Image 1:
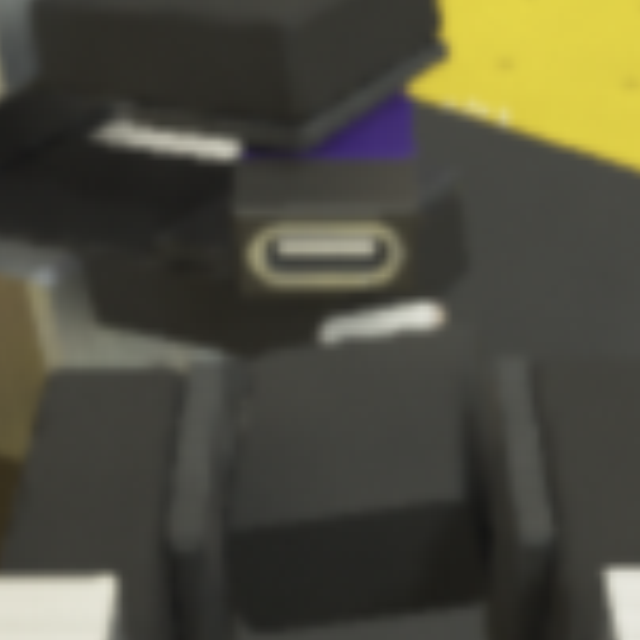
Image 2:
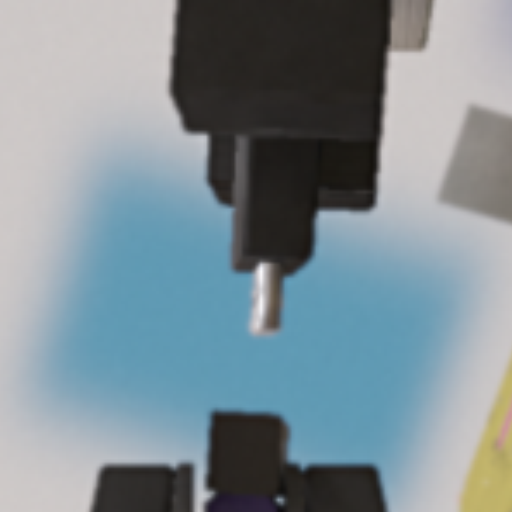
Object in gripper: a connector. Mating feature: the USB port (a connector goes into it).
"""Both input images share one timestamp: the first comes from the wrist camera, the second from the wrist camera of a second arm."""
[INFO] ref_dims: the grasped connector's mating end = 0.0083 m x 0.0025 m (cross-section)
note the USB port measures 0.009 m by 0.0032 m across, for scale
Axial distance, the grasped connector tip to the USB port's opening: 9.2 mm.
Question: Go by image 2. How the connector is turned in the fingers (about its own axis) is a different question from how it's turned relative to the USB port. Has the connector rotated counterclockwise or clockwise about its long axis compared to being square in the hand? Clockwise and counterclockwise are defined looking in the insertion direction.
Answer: counterclockwise
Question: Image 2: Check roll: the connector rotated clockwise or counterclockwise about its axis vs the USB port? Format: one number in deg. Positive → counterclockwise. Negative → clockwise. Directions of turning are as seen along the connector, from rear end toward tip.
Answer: 13
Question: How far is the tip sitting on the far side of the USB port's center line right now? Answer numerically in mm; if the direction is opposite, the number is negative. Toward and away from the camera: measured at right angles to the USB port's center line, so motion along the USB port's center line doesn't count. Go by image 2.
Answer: 4
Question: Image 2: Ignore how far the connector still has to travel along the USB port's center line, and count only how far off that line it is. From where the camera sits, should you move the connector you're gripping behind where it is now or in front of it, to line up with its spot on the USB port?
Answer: In front
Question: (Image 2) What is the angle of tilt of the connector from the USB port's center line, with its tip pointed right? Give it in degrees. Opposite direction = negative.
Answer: 1
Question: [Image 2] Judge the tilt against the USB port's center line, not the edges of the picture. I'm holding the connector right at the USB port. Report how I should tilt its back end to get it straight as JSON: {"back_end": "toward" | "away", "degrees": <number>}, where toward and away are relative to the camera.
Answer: {"back_end": "away", "degrees": 5}
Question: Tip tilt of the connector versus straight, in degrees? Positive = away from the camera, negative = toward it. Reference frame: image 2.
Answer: +5°
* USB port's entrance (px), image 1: x=326, y=254
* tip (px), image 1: x=382, y=326
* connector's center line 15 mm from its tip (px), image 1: x=366, y=456
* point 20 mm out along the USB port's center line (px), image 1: x=324, y=414
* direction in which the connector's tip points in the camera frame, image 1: [0.08, -0.53, 0.84]
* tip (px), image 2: x=265, y=333
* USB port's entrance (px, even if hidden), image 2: x=252, y=416
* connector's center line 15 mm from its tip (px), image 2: x=274, y=190
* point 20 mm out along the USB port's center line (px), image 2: x=267, y=222
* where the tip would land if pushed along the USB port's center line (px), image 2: x=259, y=419
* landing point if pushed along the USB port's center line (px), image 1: x=380, y=257
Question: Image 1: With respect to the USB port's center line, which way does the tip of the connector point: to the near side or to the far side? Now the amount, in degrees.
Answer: 0 deg
